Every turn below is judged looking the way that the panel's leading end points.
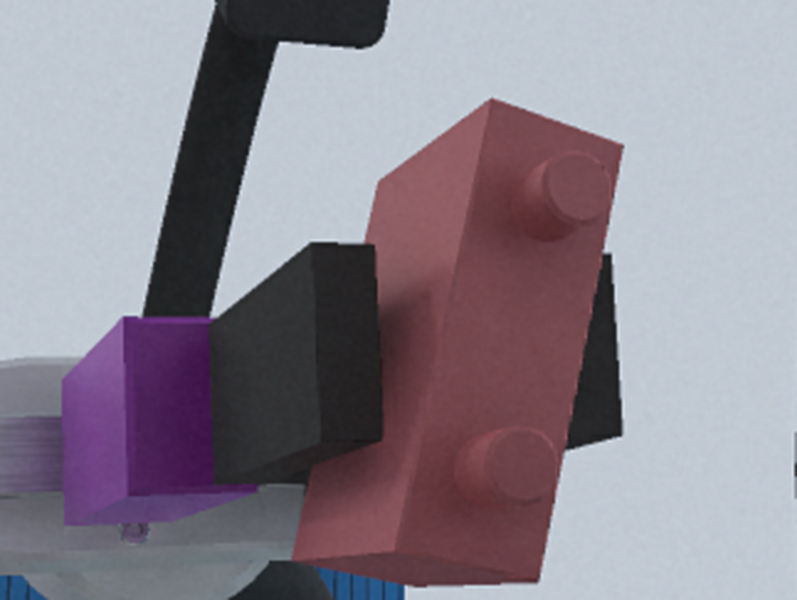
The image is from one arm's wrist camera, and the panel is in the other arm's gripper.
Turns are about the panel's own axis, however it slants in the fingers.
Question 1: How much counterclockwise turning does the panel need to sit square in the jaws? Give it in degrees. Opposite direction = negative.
-15
